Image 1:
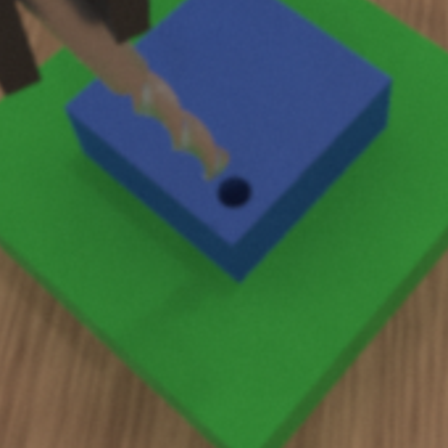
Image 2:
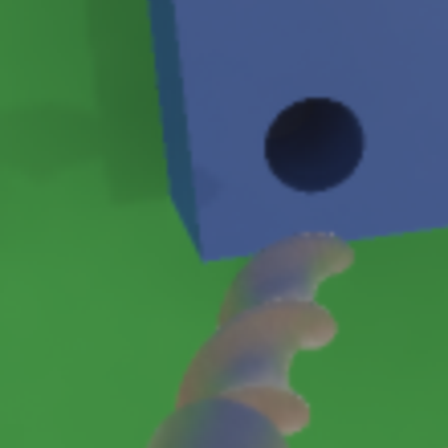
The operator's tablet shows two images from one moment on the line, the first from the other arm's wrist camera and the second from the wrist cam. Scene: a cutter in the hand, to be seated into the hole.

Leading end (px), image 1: (217, 166)
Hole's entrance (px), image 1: (234, 192)
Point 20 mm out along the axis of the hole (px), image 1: (228, 157)
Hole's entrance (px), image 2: (314, 145)
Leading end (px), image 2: (301, 260)
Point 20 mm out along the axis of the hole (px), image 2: (355, 193)
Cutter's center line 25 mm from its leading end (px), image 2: (271, 335)
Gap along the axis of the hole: 27.8 mm
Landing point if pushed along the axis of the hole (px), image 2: (251, 185)
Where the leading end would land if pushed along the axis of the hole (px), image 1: (226, 215)

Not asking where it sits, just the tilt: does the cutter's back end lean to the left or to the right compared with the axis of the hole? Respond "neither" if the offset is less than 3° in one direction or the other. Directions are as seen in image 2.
Left

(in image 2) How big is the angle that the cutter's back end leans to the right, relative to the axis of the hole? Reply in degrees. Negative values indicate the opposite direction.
-15

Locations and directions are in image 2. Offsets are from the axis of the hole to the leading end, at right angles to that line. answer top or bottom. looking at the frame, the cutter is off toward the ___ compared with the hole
bottom

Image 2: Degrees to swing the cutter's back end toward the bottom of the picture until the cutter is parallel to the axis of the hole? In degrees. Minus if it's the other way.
1

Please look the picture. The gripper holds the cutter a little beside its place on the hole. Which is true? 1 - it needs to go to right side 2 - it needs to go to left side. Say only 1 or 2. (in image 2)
1

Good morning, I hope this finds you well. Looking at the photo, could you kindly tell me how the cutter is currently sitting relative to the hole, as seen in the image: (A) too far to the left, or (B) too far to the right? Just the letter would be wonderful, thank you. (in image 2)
A
